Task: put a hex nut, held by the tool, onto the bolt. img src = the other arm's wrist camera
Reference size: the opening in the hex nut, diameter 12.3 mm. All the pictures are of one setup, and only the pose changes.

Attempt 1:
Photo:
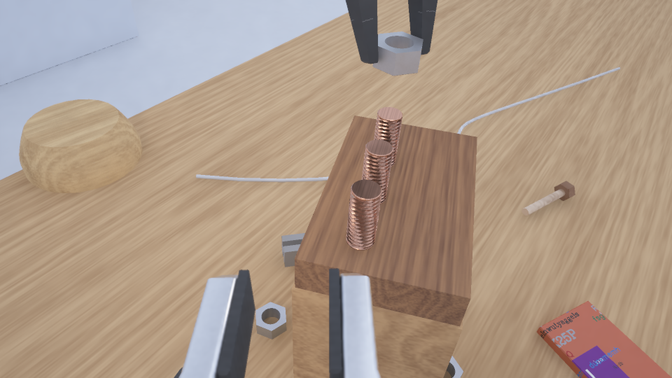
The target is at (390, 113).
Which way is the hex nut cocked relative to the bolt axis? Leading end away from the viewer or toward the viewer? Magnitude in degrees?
away, 1°
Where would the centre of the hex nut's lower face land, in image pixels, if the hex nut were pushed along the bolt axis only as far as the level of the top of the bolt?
(390, 107)

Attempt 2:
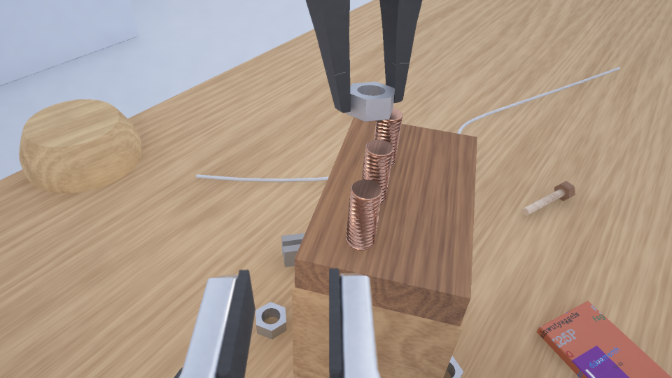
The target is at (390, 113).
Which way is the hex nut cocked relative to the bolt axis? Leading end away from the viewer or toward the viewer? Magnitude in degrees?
toward, 7°
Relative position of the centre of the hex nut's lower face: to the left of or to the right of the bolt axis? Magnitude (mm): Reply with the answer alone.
left, 9 mm
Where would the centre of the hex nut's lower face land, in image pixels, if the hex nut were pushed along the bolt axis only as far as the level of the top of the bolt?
(369, 115)

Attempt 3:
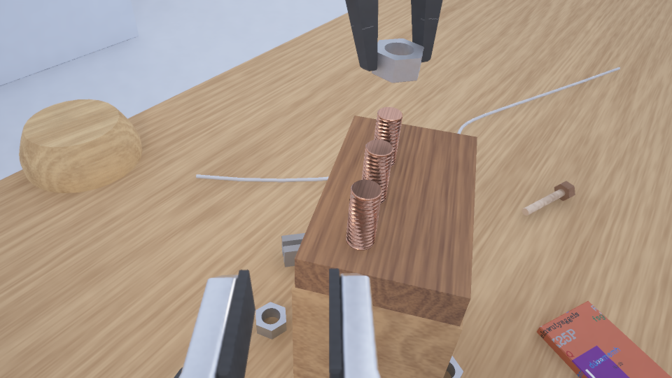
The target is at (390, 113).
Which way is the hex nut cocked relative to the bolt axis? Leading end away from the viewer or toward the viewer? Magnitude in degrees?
0°
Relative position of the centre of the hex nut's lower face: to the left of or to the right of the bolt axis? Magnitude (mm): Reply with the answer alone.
0 mm
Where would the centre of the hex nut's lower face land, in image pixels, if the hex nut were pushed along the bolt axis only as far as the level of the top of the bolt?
(390, 113)

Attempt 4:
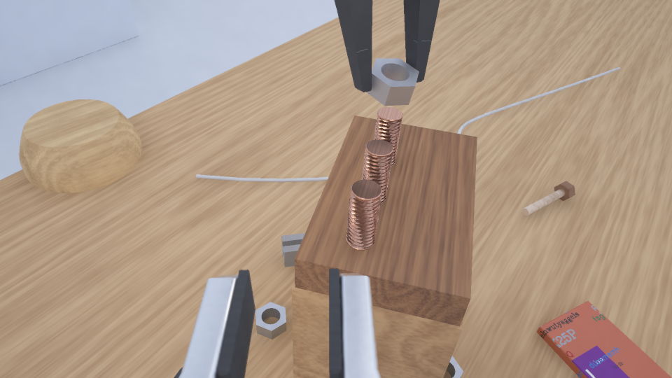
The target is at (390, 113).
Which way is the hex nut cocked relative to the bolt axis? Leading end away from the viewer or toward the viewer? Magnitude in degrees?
away, 7°
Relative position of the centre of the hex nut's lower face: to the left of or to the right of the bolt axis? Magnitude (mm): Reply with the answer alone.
left, 2 mm
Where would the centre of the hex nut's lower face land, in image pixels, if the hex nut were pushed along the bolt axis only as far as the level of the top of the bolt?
(385, 115)

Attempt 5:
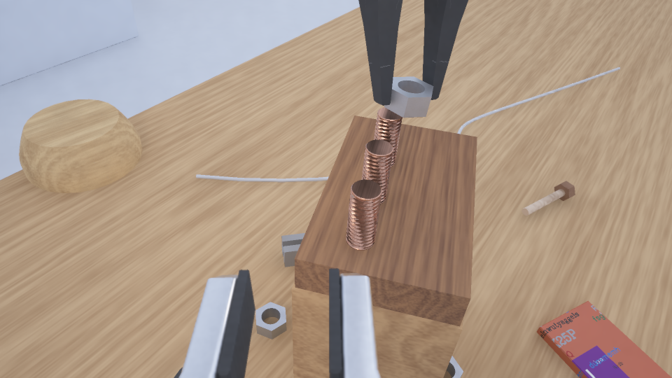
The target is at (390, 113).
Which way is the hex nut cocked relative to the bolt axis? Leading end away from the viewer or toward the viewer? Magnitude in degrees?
toward, 3°
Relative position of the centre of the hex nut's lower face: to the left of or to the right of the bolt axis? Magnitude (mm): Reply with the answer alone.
right, 7 mm
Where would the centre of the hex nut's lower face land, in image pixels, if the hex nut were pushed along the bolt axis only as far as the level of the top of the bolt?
(405, 109)

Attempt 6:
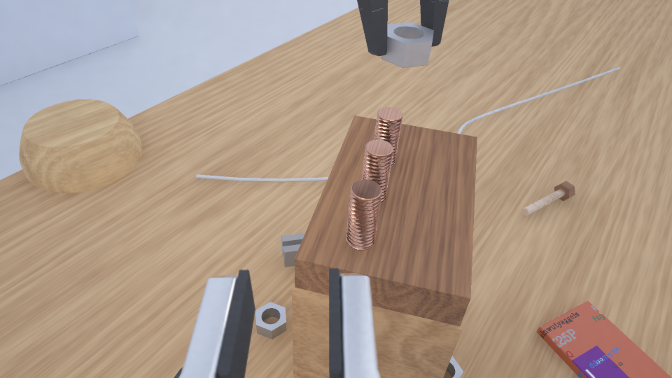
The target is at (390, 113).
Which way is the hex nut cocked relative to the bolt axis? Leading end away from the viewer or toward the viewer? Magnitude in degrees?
0°
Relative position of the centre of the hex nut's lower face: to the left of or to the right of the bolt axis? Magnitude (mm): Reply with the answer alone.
right, 3 mm
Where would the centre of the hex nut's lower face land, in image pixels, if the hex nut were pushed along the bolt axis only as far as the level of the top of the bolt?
(396, 115)

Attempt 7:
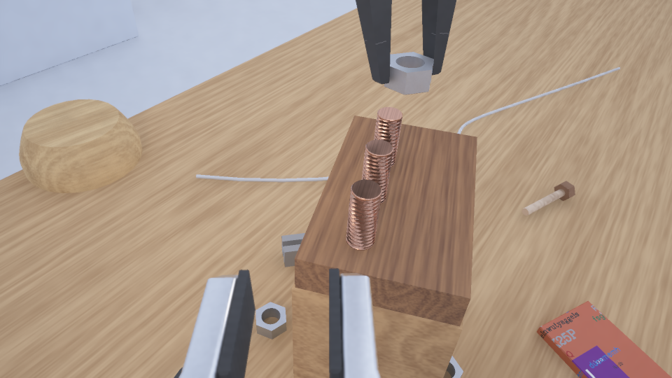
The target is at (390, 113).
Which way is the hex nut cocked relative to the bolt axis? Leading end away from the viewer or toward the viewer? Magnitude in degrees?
toward, 2°
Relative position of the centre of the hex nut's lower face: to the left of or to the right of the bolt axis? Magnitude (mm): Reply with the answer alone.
right, 6 mm
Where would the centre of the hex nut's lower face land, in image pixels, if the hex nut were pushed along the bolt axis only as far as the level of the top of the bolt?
(403, 111)

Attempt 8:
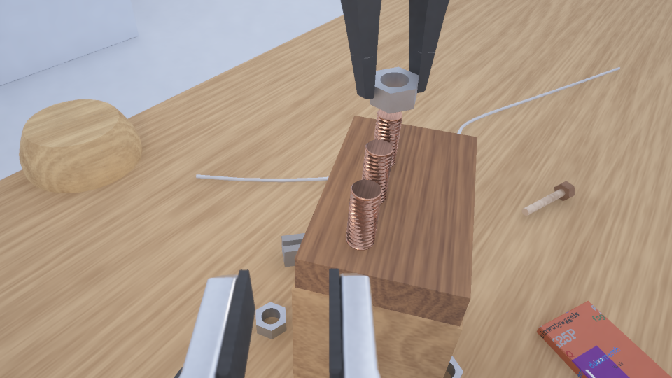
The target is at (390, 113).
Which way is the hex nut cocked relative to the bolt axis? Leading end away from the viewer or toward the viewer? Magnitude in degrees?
away, 3°
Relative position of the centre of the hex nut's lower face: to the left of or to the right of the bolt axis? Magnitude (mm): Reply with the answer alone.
right, 1 mm
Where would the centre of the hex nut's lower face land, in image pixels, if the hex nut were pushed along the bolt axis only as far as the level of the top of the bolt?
(391, 115)
